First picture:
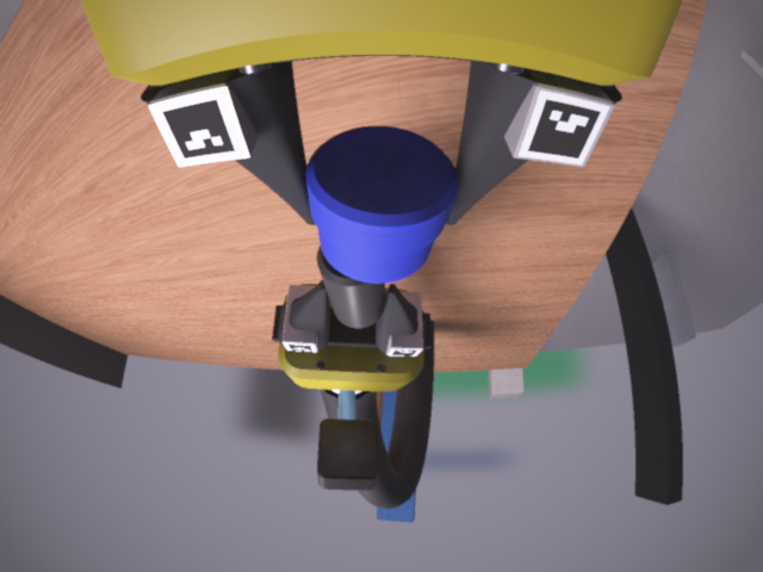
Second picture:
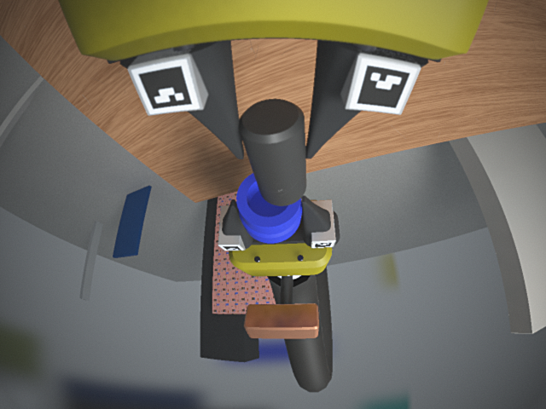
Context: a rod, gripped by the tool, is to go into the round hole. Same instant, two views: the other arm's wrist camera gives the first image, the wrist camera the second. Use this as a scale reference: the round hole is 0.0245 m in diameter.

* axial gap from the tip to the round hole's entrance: 10 mm

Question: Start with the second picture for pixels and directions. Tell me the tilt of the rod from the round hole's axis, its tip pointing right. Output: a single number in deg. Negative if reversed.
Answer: 4

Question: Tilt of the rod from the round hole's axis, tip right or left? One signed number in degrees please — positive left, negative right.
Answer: -4
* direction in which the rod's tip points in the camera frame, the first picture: [0.00, -0.43, -0.90]
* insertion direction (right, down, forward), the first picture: [0.08, -0.49, -0.87]
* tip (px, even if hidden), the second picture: (283, 187)
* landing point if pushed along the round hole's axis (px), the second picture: (283, 196)
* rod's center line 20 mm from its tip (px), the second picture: (278, 163)
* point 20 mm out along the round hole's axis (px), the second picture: (265, 178)
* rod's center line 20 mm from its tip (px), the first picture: (354, 278)
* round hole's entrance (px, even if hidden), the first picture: (376, 234)
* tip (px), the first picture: (350, 252)
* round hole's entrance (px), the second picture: (268, 196)
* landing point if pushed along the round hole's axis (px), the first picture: (350, 233)

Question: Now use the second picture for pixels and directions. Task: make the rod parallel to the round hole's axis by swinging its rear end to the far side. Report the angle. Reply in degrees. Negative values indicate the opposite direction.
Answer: -4

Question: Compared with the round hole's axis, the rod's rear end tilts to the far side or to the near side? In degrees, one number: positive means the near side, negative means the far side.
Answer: -4

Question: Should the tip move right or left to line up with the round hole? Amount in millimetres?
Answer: 8 mm left

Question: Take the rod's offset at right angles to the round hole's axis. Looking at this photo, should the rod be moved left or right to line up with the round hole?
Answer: It should be moved left.
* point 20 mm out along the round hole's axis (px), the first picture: (372, 268)
